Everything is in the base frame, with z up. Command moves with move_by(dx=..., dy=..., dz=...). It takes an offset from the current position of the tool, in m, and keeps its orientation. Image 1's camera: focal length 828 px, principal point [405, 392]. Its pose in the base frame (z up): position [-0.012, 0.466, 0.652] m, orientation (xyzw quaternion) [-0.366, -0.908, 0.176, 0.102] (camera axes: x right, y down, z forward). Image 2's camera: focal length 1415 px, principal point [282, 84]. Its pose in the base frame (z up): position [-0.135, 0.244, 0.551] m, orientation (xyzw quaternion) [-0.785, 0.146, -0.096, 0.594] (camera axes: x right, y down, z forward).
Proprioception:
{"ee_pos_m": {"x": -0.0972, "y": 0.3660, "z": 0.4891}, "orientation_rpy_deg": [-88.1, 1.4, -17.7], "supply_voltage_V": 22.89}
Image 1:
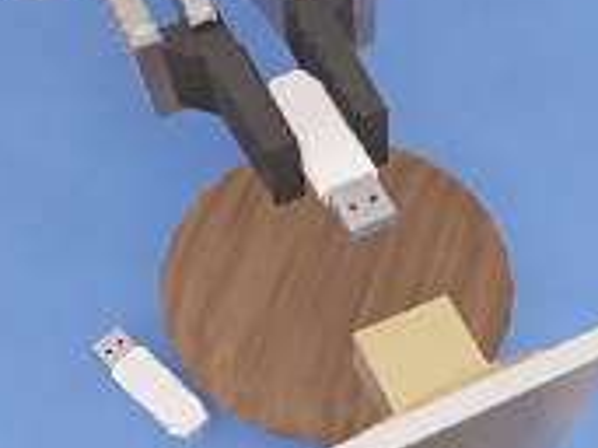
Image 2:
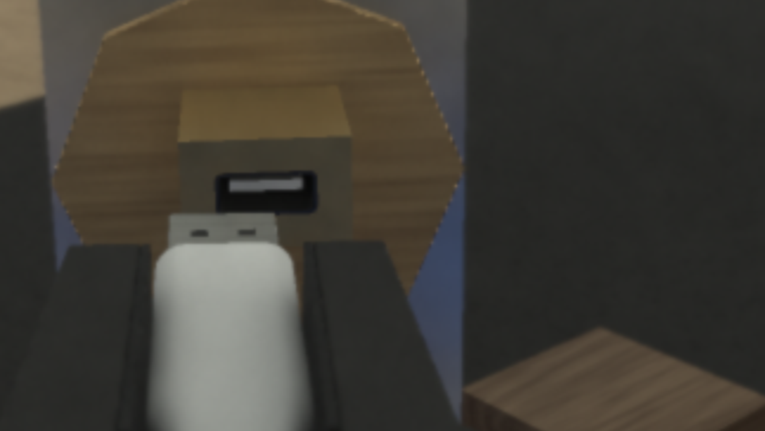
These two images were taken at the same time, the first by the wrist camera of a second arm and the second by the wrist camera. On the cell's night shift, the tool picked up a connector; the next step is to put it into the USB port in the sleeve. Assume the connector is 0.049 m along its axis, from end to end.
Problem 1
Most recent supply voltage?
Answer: 22.89 V
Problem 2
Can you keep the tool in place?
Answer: move_by(dx=0.0000, dy=0.0000, dz=0.0000)
